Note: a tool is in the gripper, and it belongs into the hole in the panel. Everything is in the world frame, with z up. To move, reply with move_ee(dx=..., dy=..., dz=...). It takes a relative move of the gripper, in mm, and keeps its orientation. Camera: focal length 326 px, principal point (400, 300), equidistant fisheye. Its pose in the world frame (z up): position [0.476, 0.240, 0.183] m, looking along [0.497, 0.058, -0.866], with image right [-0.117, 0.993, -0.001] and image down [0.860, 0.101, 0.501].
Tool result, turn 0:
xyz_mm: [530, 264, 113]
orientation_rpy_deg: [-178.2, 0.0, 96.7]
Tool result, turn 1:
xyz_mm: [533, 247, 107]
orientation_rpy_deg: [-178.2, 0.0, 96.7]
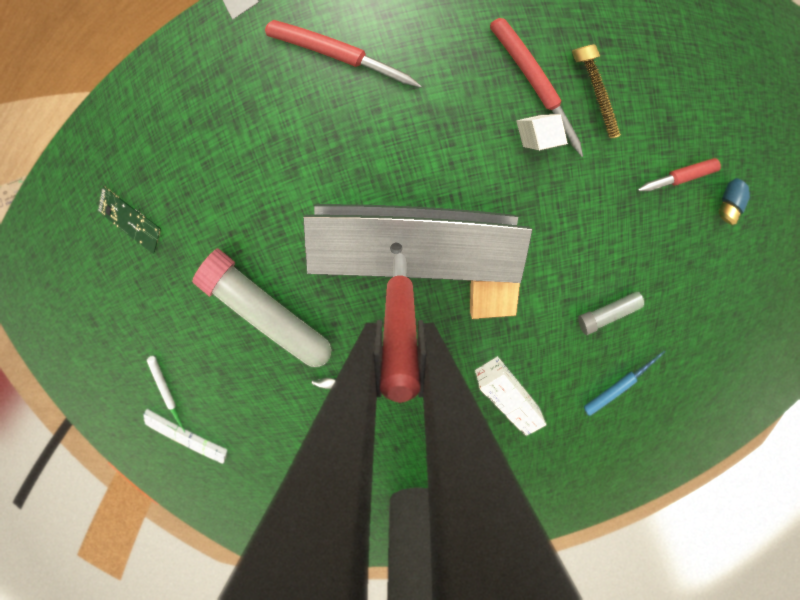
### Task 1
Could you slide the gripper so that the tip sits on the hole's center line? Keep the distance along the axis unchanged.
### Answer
move_ee(dx=0, dy=-2, dz=0)
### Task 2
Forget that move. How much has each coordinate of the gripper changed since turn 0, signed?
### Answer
[3, -17, -6]
